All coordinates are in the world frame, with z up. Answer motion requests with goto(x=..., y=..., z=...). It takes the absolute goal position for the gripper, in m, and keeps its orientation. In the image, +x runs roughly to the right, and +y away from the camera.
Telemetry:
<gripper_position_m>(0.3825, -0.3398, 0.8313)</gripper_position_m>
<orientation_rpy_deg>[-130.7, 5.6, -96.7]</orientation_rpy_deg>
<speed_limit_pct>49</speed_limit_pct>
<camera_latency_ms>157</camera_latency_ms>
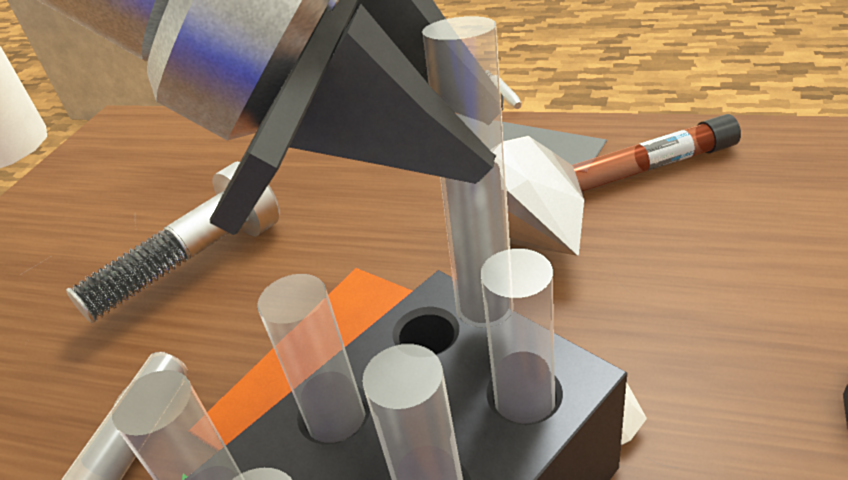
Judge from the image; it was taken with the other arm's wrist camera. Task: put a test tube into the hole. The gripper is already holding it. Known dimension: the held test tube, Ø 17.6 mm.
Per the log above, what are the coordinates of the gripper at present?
(0.3825, -0.3398, 0.8313)
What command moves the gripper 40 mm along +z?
goto(x=0.3825, y=-0.3398, z=0.8713)
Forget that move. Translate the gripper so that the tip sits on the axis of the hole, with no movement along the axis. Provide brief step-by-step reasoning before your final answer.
Now at (0.3825, -0.3398, 0.8313)
Move by (-0.0202, 0.0028, 0.0000)
x: 0.3825 - 0.0202 = 0.3623
y: -0.3398 + 0.0028 = -0.3370
z: 0.8313 + 0.0000 = 0.8313
=> goto(x=0.3623, y=-0.3370, z=0.8313)
